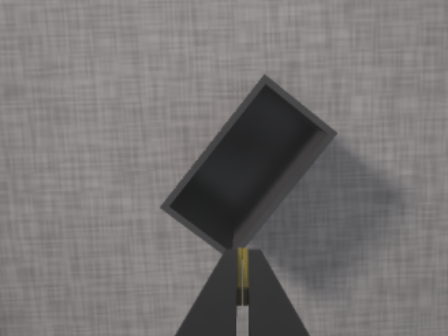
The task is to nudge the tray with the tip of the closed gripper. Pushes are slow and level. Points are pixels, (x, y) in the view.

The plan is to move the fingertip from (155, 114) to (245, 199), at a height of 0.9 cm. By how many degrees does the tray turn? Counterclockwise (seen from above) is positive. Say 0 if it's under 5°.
52
